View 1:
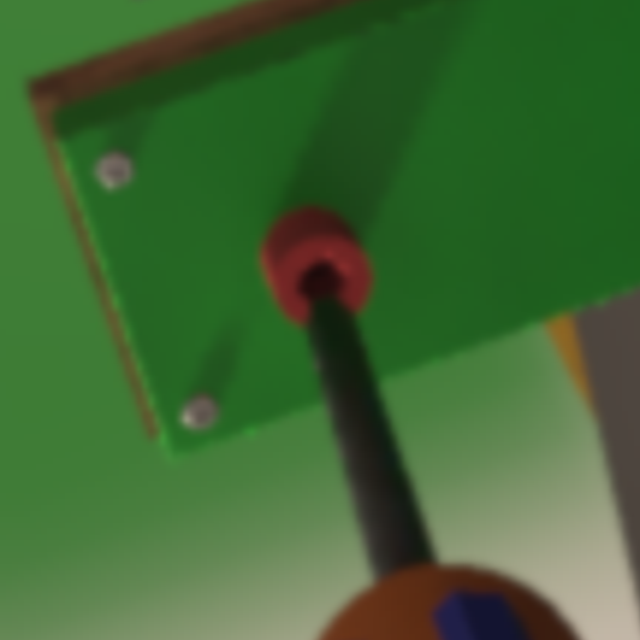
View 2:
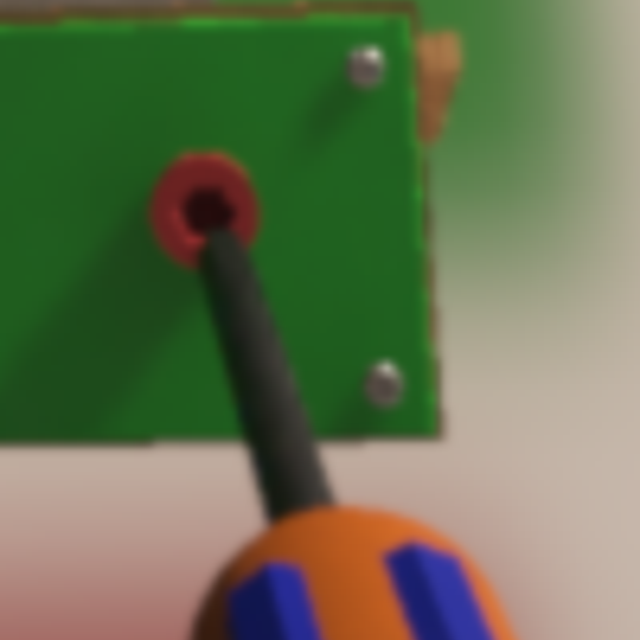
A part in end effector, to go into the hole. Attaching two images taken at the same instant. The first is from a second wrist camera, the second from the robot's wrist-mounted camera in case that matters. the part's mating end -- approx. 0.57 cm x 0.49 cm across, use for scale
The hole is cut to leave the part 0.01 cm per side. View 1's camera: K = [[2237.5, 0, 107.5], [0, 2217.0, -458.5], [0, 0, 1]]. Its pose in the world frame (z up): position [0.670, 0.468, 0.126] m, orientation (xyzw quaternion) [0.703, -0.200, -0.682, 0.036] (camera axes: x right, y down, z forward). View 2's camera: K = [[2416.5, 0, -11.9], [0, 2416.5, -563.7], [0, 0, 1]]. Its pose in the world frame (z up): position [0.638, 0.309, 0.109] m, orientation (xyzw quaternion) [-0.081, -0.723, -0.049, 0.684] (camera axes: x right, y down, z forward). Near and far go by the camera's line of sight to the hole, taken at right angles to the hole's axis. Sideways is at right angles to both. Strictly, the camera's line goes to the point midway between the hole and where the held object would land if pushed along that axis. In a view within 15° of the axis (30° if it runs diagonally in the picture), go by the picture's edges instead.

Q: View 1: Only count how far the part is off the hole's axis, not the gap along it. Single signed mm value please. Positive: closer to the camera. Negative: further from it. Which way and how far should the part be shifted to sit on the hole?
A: -3.1

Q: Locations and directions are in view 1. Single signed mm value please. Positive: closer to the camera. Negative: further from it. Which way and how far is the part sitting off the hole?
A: 3.1
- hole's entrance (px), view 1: [323, 283]
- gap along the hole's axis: 12.4 mm
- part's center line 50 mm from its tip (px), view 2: [282, 451]
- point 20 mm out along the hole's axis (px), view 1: [364, 373]
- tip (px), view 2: [222, 254]

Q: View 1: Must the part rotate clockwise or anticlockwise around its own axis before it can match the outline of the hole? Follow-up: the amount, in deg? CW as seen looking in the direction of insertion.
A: Can't tell exactly from this view: somewhere between 12° clockwise and 17° anticlockwise. I'd look again from closer, or from another side.
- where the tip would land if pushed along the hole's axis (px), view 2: [219, 242]

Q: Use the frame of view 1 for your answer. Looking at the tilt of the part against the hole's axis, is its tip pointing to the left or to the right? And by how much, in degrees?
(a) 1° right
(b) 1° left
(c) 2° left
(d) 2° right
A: d

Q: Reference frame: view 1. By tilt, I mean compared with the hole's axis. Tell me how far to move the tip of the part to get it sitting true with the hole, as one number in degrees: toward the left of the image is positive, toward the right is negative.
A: 2°
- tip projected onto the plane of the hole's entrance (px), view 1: [304, 264]
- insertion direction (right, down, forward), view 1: [-0.12, -0.15, 0.98]
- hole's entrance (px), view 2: [205, 213]

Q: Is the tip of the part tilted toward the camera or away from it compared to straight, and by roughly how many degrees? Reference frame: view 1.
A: Away from the camera, 12°

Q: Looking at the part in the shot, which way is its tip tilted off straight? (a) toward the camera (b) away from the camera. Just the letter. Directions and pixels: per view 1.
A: b
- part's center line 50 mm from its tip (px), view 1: [385, 505]
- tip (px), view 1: [328, 318]
